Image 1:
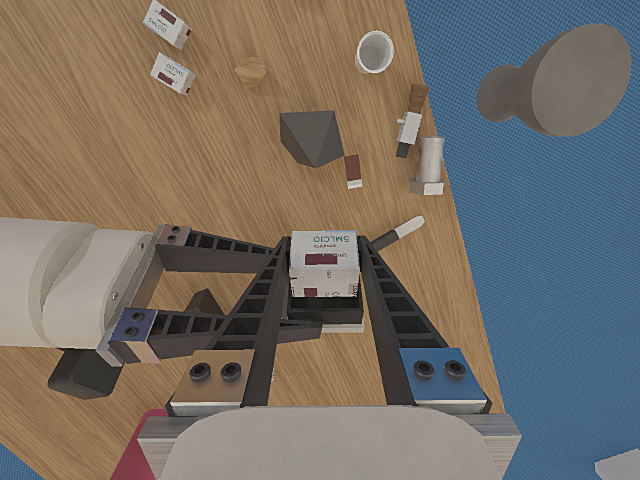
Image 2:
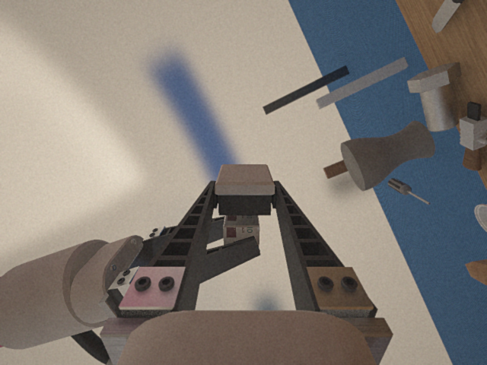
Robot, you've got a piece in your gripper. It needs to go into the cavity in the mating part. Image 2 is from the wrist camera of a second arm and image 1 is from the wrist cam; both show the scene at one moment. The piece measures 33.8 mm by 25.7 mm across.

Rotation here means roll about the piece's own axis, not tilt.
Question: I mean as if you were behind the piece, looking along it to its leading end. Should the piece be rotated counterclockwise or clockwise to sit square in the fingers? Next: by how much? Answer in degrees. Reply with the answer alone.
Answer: 0°

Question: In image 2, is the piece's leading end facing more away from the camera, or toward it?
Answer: toward
